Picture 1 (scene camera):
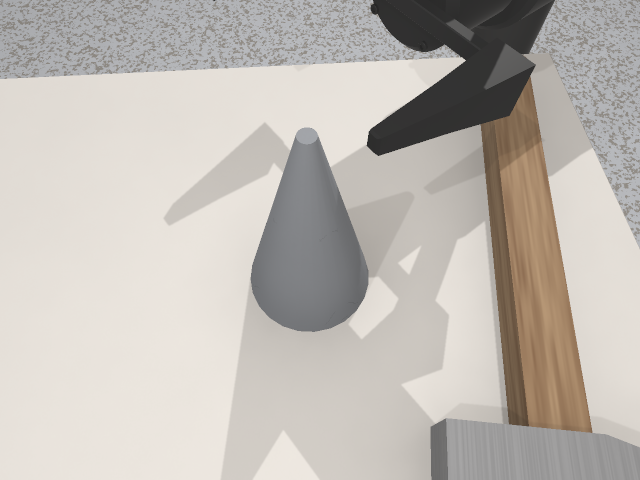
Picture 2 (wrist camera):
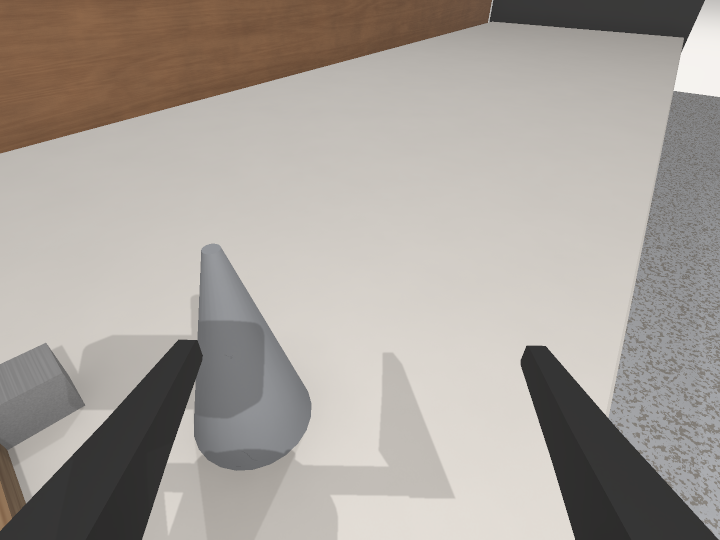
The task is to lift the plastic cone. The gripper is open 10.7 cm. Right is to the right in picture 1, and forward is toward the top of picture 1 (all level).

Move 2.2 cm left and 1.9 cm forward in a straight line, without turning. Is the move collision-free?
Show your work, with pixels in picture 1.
Path of the gripper's tip: (280, 57) to (229, 26)
Height above the table: 8.1 cm to 8.1 cm
Nothing is in the way.
Answer: Yes
